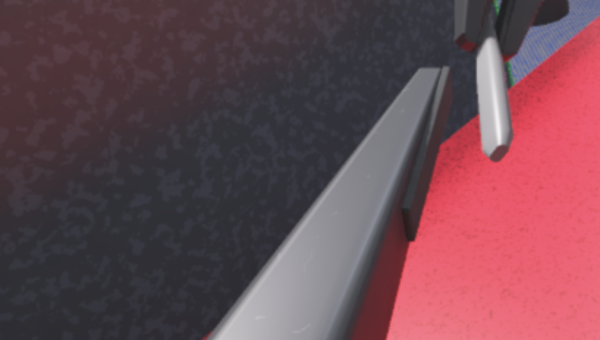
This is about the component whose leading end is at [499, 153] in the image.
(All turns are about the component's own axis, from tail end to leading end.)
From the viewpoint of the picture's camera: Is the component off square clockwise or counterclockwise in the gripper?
Clockwise

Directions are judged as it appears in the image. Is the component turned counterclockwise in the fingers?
No

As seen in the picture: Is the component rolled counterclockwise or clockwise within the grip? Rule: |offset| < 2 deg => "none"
Clockwise
